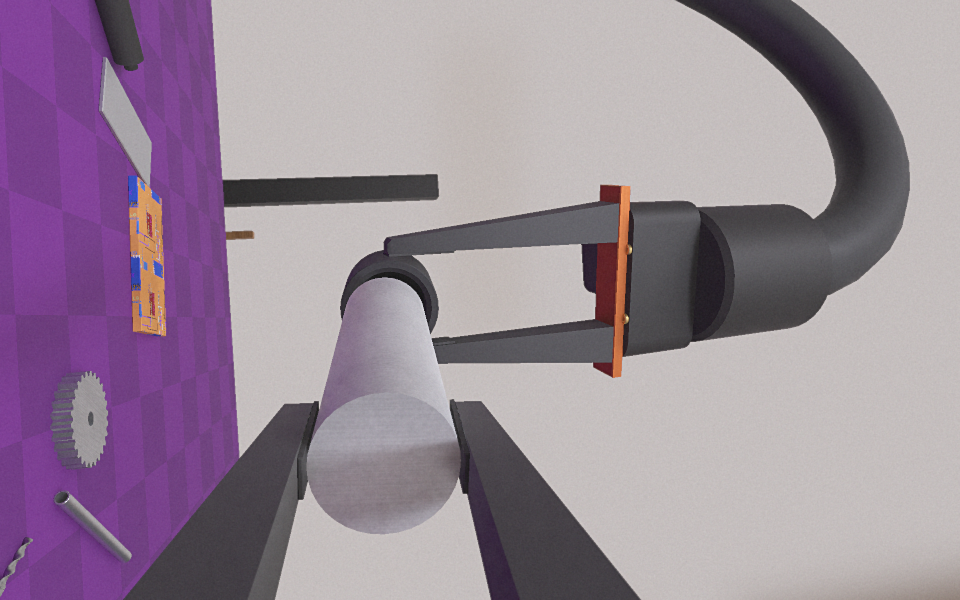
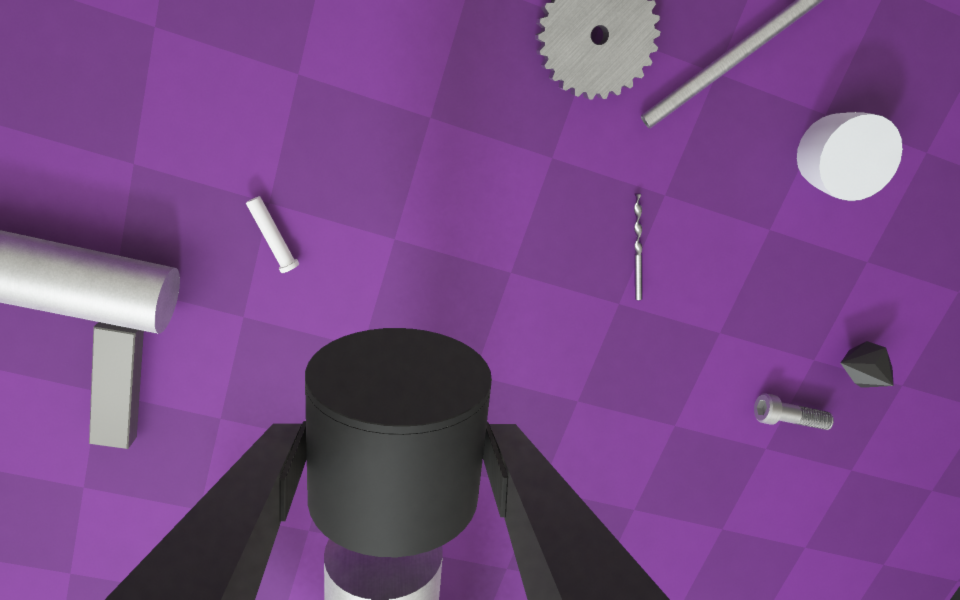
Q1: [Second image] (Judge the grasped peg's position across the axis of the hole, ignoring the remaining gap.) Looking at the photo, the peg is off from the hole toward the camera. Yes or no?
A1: No
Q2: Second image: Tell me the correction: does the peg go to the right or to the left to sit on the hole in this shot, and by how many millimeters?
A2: To the right, 1.8 millimeters
